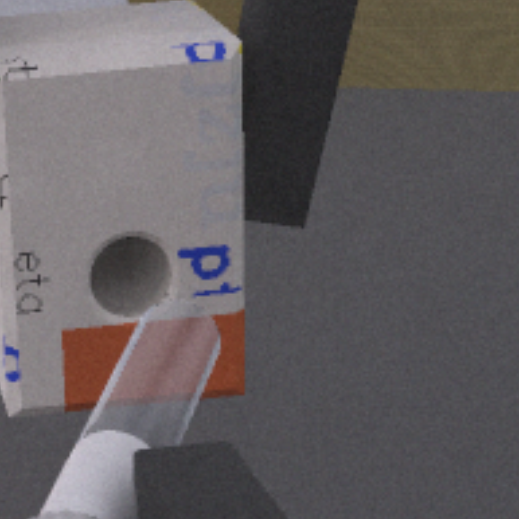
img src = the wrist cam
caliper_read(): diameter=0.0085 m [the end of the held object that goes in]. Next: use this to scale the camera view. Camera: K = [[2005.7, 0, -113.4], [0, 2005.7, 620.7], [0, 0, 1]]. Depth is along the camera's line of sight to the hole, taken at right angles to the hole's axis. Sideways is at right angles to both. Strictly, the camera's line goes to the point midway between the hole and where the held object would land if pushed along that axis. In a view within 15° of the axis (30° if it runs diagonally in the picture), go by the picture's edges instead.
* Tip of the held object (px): (180, 335)
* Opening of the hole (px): (132, 279)
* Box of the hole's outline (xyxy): [91, 238, 172, 318]
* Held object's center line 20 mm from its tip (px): (135, 429)
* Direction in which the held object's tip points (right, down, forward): [0.32, -0.54, 0.78]
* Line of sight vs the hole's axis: 19°

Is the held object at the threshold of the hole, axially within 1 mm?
No
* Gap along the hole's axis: 20.9 mm
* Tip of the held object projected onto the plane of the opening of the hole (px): (145, 277)

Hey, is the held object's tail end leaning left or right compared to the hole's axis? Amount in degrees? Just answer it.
23° left

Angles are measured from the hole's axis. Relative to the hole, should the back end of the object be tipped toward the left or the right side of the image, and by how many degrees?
Toward the right side, 23 degrees
